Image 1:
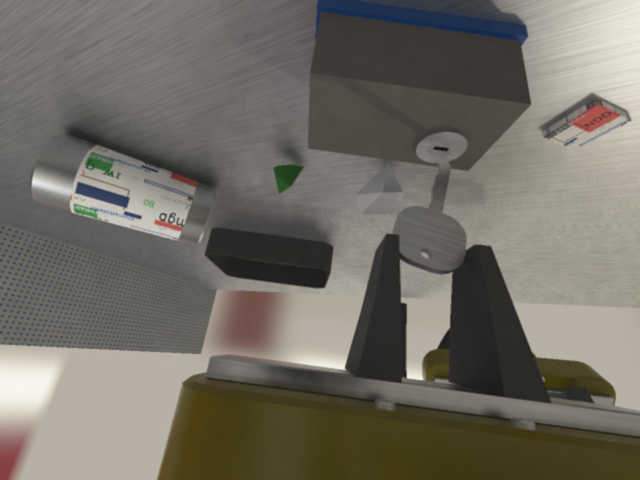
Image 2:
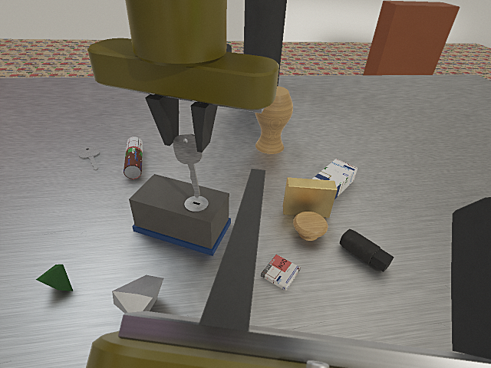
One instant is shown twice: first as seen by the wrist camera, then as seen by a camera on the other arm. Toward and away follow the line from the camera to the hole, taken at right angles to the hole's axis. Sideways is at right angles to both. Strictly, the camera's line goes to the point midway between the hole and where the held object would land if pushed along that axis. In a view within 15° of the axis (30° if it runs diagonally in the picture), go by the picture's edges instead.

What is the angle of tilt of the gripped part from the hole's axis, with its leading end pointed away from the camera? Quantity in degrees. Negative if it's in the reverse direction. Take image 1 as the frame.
+19

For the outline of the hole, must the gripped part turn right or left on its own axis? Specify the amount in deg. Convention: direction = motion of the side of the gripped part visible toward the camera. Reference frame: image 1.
Can't tell exactly from this view: probably between 17 deg left and 11 deg right. A closer look or another angle would help.

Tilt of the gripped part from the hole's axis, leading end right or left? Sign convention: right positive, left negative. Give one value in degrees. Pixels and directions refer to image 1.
+8

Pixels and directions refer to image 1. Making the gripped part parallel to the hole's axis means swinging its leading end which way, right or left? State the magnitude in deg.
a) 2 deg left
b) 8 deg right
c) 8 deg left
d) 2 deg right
c

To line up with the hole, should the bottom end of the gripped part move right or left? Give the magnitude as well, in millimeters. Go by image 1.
1.3 mm left
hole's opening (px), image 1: [440, 148]
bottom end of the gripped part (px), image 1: [444, 161]
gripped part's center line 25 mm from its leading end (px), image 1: [436, 199]
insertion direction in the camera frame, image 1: [0.12, -0.93, 0.35]
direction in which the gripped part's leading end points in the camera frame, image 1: [0.36, -0.76, 0.54]
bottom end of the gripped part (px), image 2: [197, 197]
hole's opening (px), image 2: [196, 203]
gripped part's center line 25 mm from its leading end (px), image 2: [192, 171]
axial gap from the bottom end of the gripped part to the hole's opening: 7.3 mm
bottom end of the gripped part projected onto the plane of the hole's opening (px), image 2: [197, 203]
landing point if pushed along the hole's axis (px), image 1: [444, 148]
